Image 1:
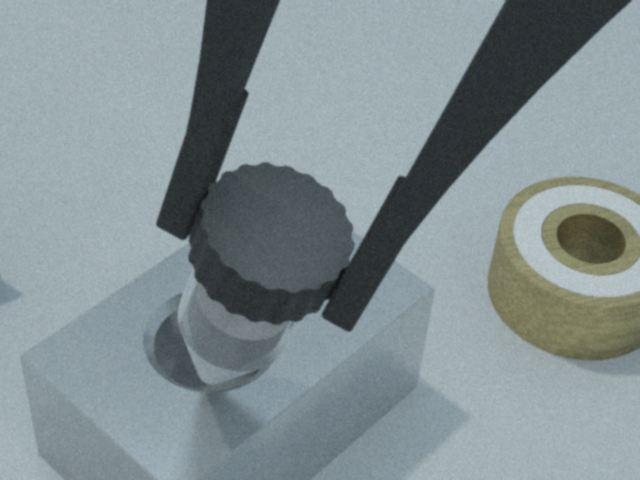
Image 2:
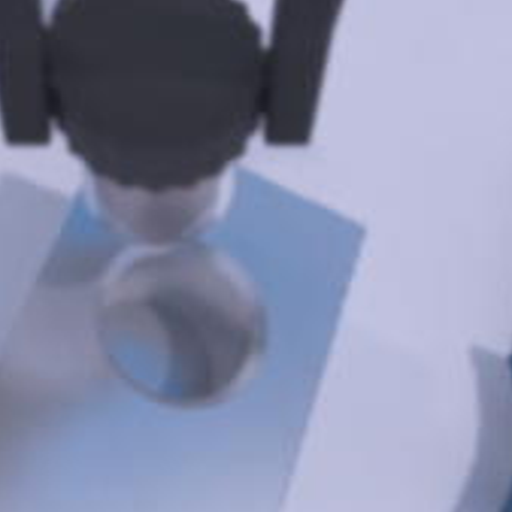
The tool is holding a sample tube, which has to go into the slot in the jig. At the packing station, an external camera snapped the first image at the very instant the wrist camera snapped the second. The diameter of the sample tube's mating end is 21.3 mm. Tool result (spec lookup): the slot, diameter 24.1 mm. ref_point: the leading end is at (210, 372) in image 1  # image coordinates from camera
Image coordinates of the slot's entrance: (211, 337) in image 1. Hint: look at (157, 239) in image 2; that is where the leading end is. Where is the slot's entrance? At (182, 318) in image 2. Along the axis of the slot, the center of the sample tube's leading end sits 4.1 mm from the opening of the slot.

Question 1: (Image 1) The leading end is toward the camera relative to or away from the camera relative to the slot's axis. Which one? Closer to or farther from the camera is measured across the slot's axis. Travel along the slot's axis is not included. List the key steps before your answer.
Image 1: leading end at (210, 372), slot at (211, 337)
Image 2: leading end at (157, 239), slot at (182, 318)
Let g be the gap along the axis, d the offset away from image 1's camera, and s the offset to the right in image 1
s ≈ -0.3 mm
In image 1 it looks -6.8 mm out along the axis: 0.63 g + 0.77 d = -6.8
In image 2 it looks 7.1 mm out along the axis: 0.45 g - 0.41 d - 0.79 s = 7.1
Solving: g = 4.1 mm, d = -12.2 mm
Final answer: Toward
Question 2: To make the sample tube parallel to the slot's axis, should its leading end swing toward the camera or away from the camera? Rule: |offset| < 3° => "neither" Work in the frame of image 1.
Toward
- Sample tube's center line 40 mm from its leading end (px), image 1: (263, 257)
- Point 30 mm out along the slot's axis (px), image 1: (210, 236)
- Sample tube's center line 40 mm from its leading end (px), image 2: (157, 98)
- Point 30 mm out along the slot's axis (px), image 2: (246, 238)
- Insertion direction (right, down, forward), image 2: [-0.27, 0.50, 0.82]
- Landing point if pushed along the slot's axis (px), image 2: (150, 249)
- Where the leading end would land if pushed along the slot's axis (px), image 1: (211, 385)
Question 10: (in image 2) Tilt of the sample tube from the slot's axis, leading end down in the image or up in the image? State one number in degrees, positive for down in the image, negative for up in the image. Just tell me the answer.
+1
